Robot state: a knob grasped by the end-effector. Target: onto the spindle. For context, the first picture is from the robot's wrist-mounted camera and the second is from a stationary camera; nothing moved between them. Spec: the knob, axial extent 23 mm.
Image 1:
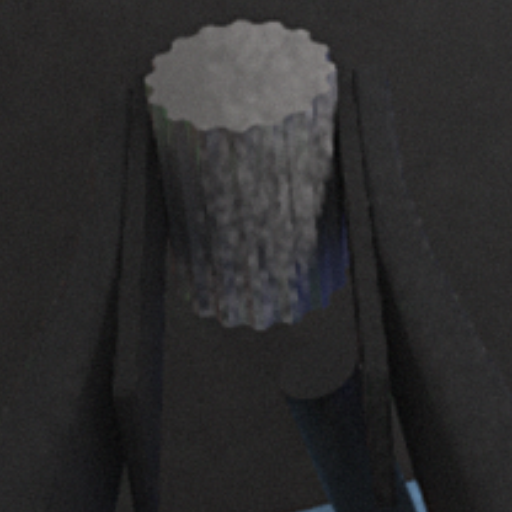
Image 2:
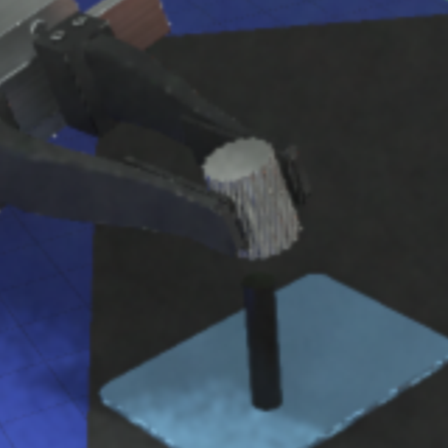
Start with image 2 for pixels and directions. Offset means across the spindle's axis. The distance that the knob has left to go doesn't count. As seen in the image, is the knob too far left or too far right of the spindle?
Too far right

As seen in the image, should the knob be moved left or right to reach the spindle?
Left

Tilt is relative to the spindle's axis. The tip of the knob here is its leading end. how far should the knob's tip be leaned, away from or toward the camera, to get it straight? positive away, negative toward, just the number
-5°

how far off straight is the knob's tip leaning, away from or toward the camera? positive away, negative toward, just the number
+5°

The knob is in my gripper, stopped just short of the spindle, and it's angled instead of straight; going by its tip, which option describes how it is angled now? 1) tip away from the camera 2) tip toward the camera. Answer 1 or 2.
1

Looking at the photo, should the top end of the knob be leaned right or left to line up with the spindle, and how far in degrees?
Right, 14°
